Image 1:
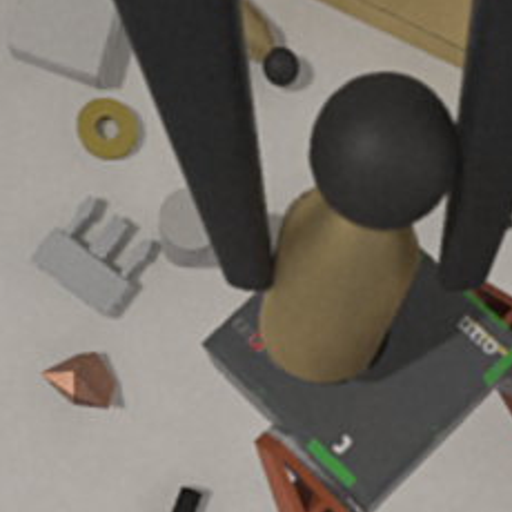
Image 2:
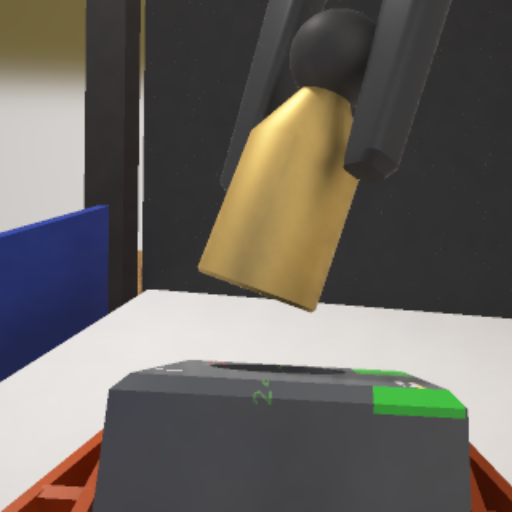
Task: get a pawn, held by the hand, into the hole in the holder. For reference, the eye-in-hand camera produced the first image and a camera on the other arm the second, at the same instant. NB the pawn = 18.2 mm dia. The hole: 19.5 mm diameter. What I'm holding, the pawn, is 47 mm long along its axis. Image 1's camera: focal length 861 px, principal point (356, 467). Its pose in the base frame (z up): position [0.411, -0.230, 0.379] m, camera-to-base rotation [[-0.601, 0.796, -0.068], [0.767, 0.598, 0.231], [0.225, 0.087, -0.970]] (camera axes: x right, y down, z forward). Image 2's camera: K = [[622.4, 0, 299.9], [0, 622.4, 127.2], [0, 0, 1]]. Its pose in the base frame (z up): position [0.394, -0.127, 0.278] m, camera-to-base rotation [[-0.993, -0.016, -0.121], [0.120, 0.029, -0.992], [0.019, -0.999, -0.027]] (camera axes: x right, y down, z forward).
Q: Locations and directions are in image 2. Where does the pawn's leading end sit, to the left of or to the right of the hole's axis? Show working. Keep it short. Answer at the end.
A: Leading end at (255, 292), hole at (278, 368)
Gap along the axis ≈ 10.2 mm
Pushed straight in, it lands at (249, 367)
Its miss has a component of 28.1 px to the left
Scale that way ≈ 7.08 px/mm
Offset = 28.1 / 7.08 = 4.0 mm
So: Left
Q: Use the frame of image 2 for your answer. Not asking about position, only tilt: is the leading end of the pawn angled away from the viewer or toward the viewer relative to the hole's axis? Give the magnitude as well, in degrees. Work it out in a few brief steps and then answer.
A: If it were straight, the pawn would be seen about 93° from end-on
It's seen about 90° from end-on
Its rear end leans 93 - 90 = 3° toward the viewer, so its leading end points away from the viewer
So: 3 degrees away
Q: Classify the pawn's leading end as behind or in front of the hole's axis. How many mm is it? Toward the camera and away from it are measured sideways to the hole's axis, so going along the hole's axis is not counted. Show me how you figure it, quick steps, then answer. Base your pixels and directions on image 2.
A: Image 2: leading end at (255, 292), hole at (278, 368)
Image 1: leading end at (318, 329), hole at (330, 326)
Let g be the gap along the axis, d the offset away from image 2's camera, and s the offset to the right in image 2
s ≈ -4.0 mm
In image 2 it looks 10.1 mm out along the axis: 1.0 g + 0.05 d = 10.1
In image 1 it looks -1.7 mm across the axis (right is positive): -0.69 d + 0.72 s = -1.7
Solving: g = 10.2 mm, d = -1.7 mm
So: 1.7 mm in front
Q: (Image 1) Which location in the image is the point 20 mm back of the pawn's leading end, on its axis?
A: (347, 252)
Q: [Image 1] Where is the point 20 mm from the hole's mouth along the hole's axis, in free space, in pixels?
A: (325, 278)
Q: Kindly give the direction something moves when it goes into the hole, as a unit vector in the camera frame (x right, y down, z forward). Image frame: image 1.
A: [0.00, 0.17, 0.98]
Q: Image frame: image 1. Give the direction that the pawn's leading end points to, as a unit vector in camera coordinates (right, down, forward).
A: [-0.22, 0.35, 0.91]
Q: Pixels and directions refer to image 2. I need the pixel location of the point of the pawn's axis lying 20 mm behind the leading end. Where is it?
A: (301, 165)
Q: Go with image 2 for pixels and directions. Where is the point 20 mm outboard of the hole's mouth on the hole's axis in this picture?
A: (286, 228)
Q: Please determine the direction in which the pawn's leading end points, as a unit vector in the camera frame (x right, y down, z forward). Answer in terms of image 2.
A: [-0.33, 0.90, -0.27]
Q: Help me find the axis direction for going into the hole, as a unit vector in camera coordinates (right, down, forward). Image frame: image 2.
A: [-0.05, 0.95, -0.31]
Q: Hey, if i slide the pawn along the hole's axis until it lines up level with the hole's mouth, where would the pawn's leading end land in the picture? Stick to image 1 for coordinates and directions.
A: (321, 350)
